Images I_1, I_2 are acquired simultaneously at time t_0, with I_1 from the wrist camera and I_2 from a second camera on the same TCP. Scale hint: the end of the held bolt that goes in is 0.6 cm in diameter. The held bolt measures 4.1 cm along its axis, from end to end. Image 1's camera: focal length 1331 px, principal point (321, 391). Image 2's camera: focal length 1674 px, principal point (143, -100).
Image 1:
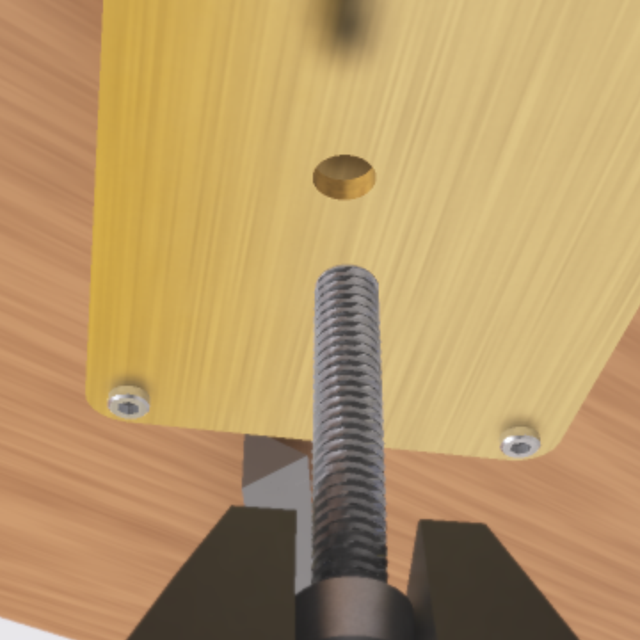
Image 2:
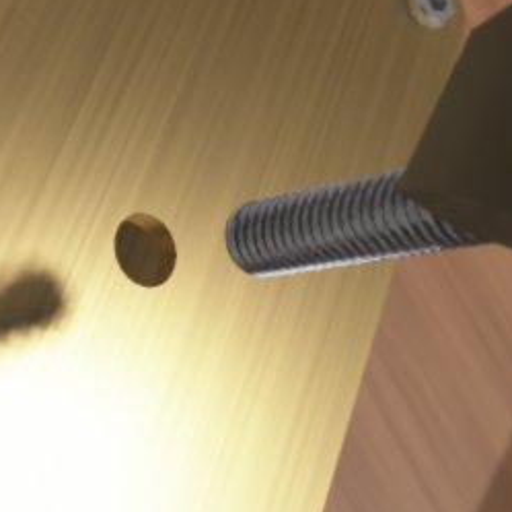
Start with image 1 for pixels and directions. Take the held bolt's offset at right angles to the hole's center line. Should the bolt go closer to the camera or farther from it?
Farther

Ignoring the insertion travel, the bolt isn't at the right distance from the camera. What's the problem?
It's too close to the camera.

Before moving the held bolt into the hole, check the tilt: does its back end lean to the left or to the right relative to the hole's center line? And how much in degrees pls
0 degrees

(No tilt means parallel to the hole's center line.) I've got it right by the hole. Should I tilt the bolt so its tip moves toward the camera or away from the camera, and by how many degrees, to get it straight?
Tip toward the camera, 8°

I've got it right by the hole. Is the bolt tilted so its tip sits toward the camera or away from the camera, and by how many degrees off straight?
Tip away from the camera, 8°
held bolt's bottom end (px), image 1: (346, 286)
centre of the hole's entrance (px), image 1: (344, 177)
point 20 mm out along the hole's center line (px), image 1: (344, 334)
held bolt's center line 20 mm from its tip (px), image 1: (348, 451)
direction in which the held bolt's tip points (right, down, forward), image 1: [0.01, -0.73, 0.68]
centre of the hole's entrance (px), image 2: (145, 250)
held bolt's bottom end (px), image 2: (254, 238)
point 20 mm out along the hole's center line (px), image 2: (287, 192)
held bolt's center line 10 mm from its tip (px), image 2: (332, 225)
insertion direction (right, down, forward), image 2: [-0.55, 0.38, 0.75]
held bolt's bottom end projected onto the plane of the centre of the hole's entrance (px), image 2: (136, 283)
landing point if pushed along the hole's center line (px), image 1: (346, 155)

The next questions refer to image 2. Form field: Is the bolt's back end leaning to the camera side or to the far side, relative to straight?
The back end leans 5° to the camera side.

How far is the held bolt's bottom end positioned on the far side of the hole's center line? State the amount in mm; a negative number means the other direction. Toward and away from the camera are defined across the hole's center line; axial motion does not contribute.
-2
